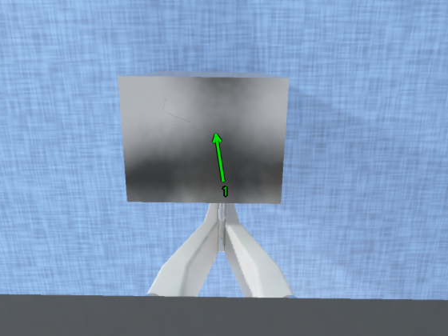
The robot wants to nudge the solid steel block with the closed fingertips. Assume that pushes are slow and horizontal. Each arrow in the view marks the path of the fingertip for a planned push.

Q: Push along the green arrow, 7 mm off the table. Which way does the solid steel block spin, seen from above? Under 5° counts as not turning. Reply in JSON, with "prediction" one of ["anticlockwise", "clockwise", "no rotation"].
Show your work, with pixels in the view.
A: The push goes from [223, 180] to [216, 135].
In the view, it goes mostly up.
The center of mass is at [208, 124]. Projected to the push's height, it's at [211, 114].
The push's line passes through the center of mass.
Pushing up, through the center of mass, slides it with almost no turn.
Answer: {"prediction": "no rotation"}
